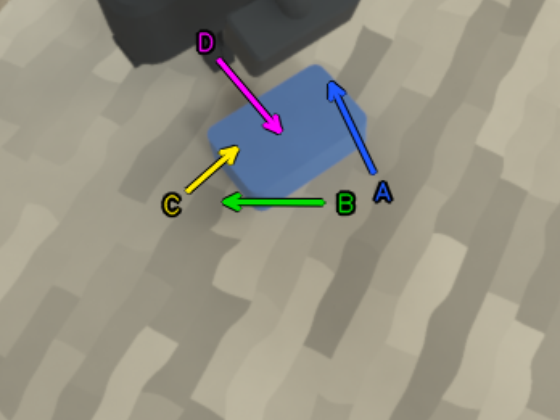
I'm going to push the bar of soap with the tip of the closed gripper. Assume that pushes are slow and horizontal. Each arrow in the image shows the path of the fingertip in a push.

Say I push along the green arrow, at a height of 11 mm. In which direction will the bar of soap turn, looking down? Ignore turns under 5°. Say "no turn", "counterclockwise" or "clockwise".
clockwise
